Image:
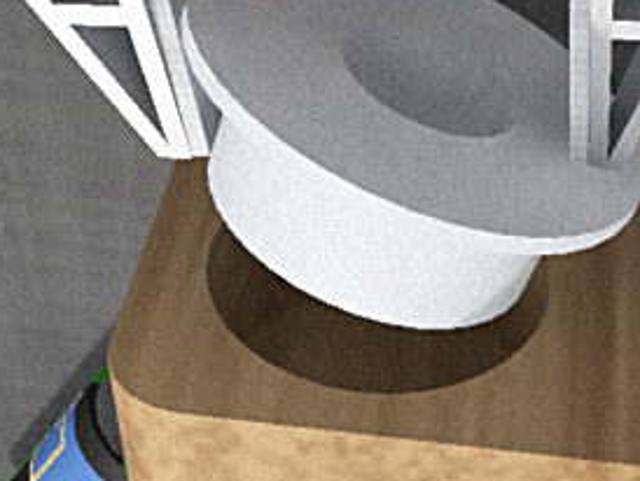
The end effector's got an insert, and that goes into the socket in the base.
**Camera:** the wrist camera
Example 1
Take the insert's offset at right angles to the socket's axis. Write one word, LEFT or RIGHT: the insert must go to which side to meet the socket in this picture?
RIGHT
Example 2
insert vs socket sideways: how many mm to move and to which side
1.0 mm, right
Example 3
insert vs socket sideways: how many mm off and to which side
1.0 mm, left
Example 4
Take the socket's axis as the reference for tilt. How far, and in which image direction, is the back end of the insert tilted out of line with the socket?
17.0° to the right
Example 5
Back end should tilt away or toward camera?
toward
